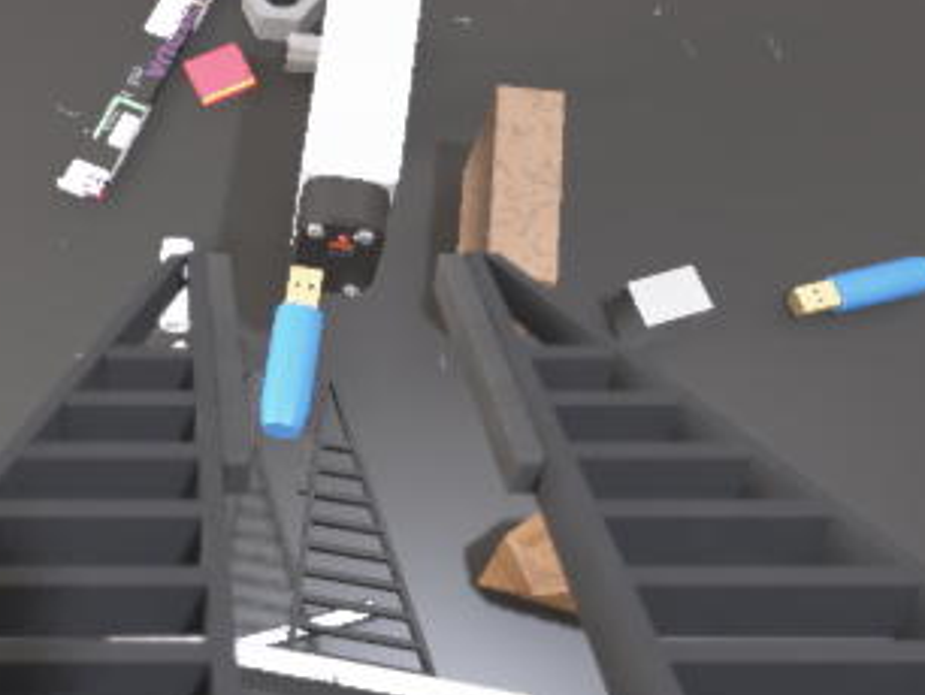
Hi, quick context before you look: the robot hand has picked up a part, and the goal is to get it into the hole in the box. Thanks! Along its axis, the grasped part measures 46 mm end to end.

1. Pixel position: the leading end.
(305, 275)
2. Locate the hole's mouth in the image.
(339, 249)
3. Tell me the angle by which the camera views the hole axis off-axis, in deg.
64°
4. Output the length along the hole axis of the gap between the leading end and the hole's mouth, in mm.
7 mm
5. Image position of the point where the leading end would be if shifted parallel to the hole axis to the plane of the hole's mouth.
(309, 250)
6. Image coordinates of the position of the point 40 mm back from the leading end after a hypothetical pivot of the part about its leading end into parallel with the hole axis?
(284, 417)
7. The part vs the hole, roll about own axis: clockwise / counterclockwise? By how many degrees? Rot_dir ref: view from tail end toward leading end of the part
Unclear from this view: probably between 17° clockwise and 30° counterclockwise. A closer look or another angle would help.
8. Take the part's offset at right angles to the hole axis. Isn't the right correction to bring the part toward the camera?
Yes
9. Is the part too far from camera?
Yes
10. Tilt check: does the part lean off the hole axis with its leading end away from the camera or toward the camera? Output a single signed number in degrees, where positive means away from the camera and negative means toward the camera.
8
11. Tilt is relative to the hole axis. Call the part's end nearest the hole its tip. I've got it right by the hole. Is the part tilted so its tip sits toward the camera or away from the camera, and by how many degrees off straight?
Tip away from the camera, 8°
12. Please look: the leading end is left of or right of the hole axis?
Left
